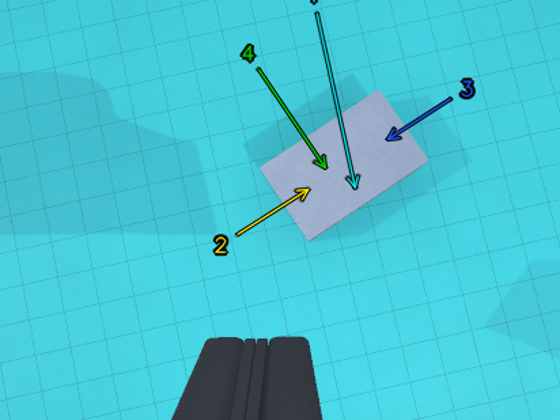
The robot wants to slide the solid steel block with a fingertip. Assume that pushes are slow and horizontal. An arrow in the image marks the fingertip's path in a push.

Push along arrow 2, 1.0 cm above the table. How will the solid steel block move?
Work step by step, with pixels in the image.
The push goes from [237, 234] to [308, 189].
In the image, it goes mostly right.
The center of mass is at [342, 168].
The push's line passes through the center of mass.
Pushing right, through the center of mass, slides it with almost no turn.
Answer: It slides along with almost no turn.
